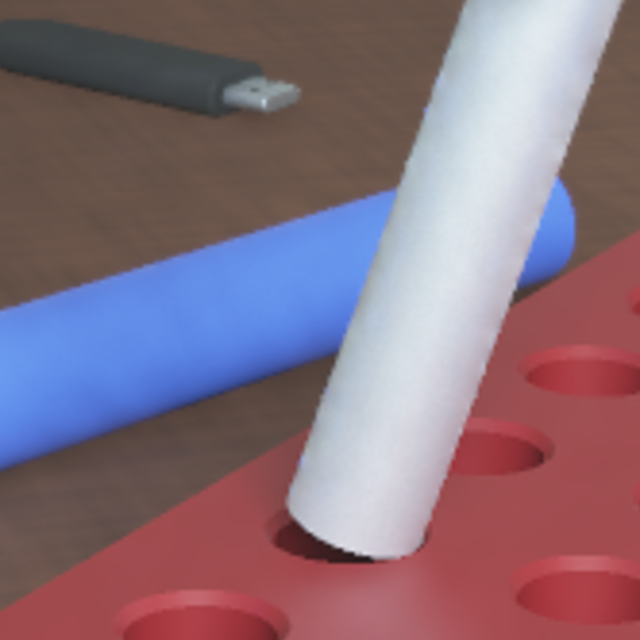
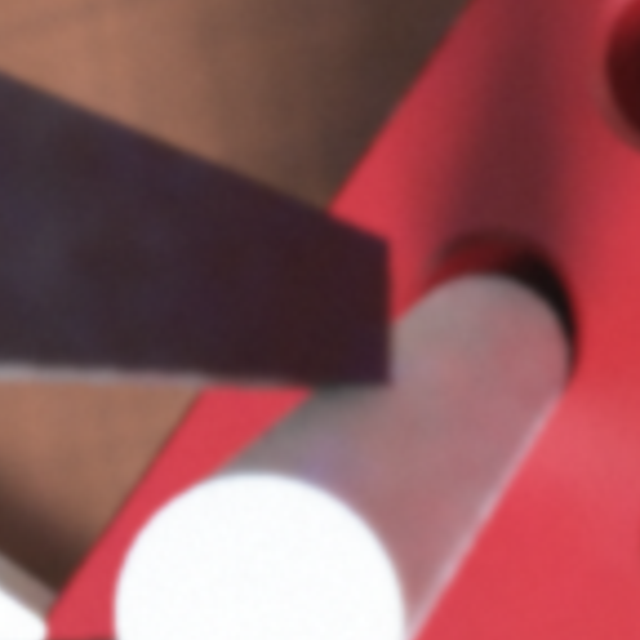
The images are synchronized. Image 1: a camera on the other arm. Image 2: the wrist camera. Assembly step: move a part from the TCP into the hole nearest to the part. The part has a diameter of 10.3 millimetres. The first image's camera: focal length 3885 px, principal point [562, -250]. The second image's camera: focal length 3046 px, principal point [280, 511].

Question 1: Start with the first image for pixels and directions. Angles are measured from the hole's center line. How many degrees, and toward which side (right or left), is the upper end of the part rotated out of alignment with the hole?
17° to the right
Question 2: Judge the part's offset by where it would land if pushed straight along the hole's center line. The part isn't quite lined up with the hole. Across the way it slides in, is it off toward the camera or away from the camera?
toward
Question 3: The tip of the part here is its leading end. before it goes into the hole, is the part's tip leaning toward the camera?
no
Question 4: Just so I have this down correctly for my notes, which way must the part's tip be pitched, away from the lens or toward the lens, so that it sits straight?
Toward
